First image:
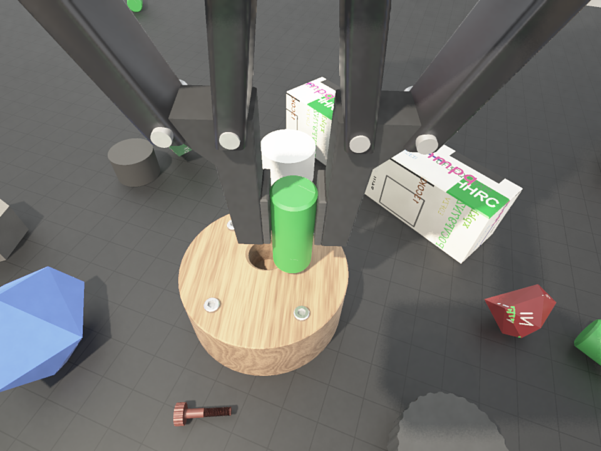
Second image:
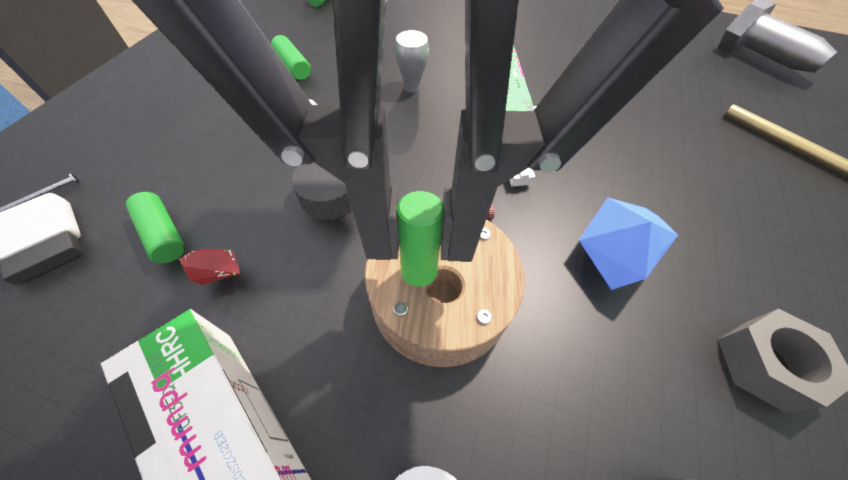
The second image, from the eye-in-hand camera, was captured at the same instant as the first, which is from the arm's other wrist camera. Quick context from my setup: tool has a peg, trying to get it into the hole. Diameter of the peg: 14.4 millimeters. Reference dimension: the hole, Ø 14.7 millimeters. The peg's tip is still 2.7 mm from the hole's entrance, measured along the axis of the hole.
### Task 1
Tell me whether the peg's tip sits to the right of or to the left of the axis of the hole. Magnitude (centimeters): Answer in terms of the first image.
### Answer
0.96 cm right

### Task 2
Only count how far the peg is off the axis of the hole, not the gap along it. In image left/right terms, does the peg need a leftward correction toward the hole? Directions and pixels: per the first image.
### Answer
Yes

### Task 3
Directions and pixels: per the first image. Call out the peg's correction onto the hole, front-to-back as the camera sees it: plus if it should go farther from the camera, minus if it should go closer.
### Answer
+4.7 mm

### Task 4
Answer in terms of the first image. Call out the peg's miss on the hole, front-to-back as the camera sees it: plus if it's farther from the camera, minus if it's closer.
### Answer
-4.7 mm

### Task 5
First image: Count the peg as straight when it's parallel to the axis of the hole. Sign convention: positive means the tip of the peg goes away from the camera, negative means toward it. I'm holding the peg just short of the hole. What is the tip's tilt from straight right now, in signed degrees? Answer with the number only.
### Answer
4.4
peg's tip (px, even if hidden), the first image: (292, 257)
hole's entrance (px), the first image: (267, 252)
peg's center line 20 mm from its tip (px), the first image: (292, 226)
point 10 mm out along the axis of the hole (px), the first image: (265, 236)
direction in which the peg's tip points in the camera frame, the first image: [-0.02, 0.60, 0.80]
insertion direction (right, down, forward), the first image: [-0.02, 0.66, 0.75]
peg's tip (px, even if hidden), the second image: (419, 271)
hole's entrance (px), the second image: (444, 284)
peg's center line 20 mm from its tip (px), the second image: (419, 240)
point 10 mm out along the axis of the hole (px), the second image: (446, 272)
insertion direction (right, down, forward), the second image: [-0.03, 0.54, 0.84]
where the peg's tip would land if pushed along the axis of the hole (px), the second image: (418, 274)
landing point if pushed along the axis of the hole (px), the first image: (292, 261)
